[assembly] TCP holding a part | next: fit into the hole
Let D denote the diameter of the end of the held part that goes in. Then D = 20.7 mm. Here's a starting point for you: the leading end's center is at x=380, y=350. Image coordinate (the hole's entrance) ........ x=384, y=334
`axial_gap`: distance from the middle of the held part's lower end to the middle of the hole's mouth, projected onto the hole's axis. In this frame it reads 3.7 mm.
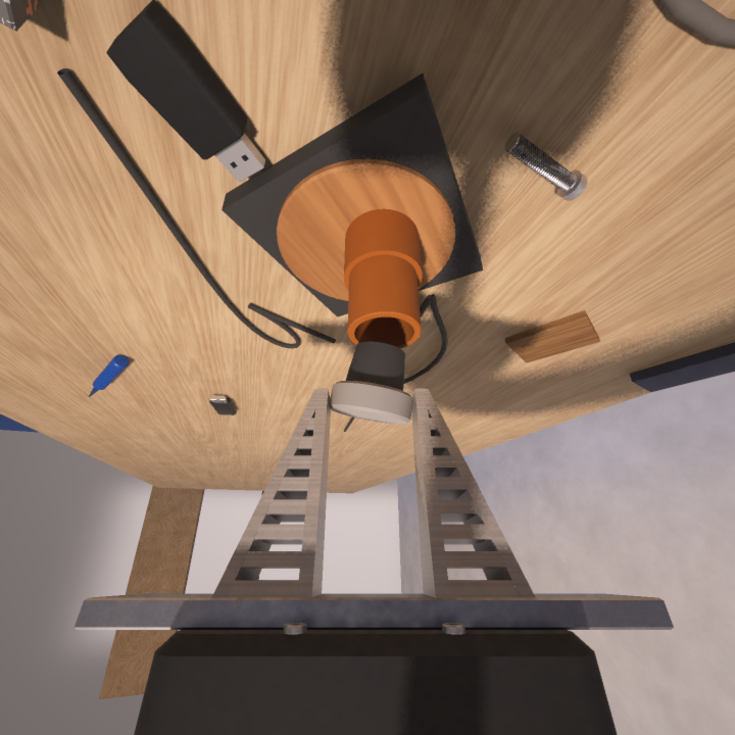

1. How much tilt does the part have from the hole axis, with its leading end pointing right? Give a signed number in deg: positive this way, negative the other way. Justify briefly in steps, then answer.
Leading end at x=380, y=350
20 mm back along its center line: x=370, y=404
If it were straight, that would be at x=381, y=402
The difference has a component of 11.0 px left
At about 2.89 px/mm, that's 11.0 / 2.89 = 3.8 mm
Its tail end leans asin(3.8 / 20) = 11° that way, so its leading end points right
=> 11
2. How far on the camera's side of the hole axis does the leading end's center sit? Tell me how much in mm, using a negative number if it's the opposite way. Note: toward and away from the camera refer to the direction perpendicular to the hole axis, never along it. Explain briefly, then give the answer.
Leading end at x=380, y=350, hole at x=384, y=334
Gap along the axis ≈ 3.7 mm
Pushed straight in, it lands at x=380, y=341
Its miss has a component of 7.7 px farther from the camera
Scale that way ≈ 1.42 px/mm
Offset = 7.7 / 1.42 = 5.4 mm
=> -5.4
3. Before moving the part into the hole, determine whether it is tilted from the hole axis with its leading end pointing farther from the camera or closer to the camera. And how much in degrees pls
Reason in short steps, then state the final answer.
Leading end at x=380, y=350
20 mm back along its center line: x=370, y=404
If it were straight, that would be at x=381, y=402
The difference has a component of 3.6 px farther from the camera
At about 0.98 px/mm, that's 3.6 / 0.98 = 3.7 mm
Its tail end leans asin(3.7 / 20) = 11° that way, so its leading end points closer to the camera
=> 11 degrees closer
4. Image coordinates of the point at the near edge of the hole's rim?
x=384, y=316
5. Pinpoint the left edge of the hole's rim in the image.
x=354, y=334
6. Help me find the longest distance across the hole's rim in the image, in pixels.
60
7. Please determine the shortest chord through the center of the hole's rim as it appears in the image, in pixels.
31
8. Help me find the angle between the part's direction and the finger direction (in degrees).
20
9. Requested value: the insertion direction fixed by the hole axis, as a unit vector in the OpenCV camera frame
[0.00, -0.91, 0.42]
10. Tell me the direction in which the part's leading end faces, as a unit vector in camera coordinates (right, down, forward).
[0.18, -0.96, 0.23]
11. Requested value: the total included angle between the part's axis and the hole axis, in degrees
15
